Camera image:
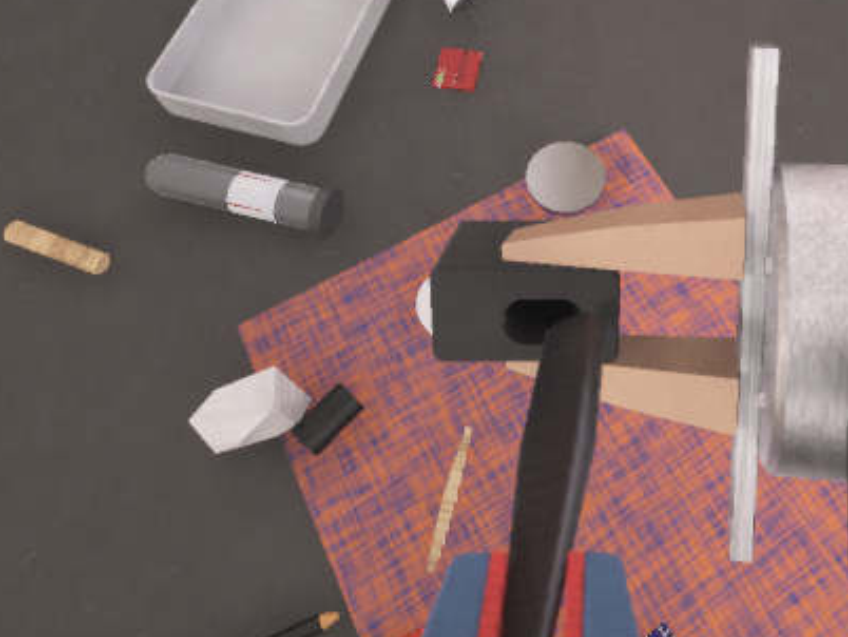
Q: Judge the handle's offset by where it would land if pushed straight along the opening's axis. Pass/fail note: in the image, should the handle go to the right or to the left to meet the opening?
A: To the left

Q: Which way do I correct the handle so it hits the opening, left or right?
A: left

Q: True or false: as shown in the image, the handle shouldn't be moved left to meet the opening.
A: False

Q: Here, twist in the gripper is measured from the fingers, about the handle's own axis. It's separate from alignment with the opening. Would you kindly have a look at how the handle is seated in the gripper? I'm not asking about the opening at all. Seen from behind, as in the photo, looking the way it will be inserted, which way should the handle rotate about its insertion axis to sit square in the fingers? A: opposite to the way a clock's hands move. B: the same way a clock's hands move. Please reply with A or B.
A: B

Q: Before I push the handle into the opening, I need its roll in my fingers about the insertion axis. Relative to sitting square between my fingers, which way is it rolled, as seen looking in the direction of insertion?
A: Counterclockwise

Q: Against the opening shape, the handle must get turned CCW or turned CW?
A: CW

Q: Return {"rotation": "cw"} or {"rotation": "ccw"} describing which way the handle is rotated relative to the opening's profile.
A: {"rotation": "ccw"}

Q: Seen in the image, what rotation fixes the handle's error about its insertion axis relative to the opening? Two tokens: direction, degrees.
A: clockwise 22.4

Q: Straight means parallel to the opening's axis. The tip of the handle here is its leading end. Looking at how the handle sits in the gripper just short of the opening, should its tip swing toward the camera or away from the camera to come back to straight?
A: Its tip should swing 7.3° away from the camera.

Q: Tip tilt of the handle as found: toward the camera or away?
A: As found, the tip is tilted 7.3° toward the camera.

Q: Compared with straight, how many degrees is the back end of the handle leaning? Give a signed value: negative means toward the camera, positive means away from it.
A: +7.3°

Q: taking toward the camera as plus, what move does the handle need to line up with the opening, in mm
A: -5.6 mm

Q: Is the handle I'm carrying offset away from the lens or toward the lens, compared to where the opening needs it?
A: It's offset toward the lens.

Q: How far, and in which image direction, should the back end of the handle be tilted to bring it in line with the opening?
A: 3.1° to the right
